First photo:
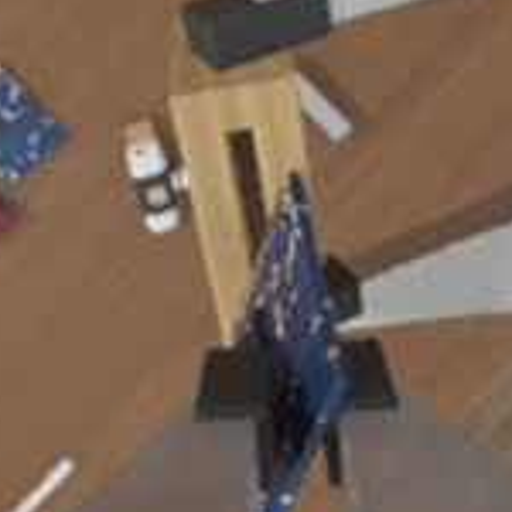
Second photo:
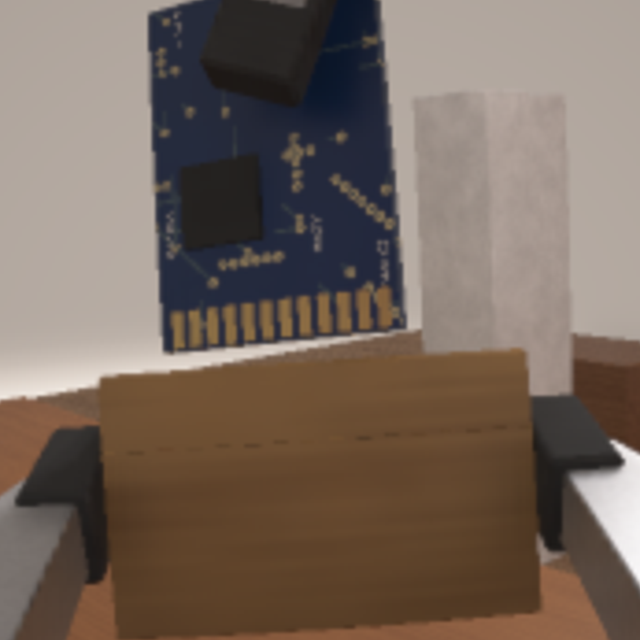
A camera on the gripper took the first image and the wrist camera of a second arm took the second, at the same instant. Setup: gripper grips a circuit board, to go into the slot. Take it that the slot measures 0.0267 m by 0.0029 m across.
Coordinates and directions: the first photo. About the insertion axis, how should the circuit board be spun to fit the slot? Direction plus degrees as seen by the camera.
CCW 25°

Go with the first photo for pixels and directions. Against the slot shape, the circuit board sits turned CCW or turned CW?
CW

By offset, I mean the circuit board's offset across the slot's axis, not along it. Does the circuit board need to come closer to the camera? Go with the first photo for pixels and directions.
Yes.

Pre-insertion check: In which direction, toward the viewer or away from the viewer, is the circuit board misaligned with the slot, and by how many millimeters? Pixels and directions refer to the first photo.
Away from the viewer, 3 mm

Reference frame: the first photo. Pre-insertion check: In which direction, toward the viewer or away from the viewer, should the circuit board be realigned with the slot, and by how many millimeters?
Toward the viewer, 3 mm

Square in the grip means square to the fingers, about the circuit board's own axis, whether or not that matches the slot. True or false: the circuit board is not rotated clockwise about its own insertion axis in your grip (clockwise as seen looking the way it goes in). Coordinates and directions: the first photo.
False

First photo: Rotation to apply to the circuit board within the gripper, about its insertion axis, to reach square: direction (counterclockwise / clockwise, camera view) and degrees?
counterclockwise, 20°

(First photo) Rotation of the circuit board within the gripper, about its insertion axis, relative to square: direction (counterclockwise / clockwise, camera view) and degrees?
clockwise, 20°
